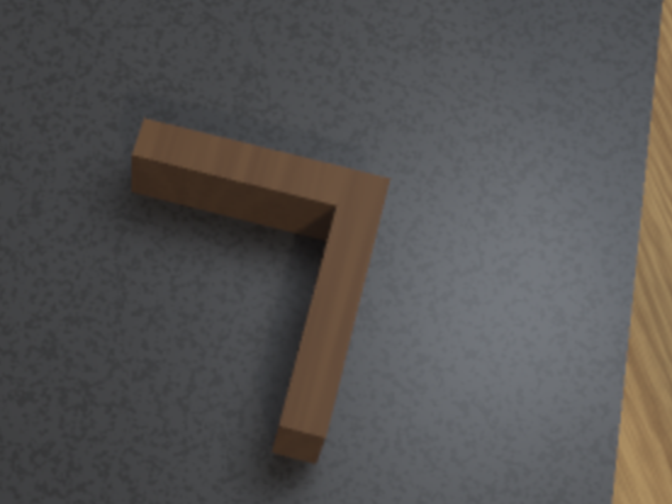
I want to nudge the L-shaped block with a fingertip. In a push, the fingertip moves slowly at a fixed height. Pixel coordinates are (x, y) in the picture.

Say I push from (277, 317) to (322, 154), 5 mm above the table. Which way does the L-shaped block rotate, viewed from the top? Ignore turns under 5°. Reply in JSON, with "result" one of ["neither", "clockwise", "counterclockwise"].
{"result": "neither"}
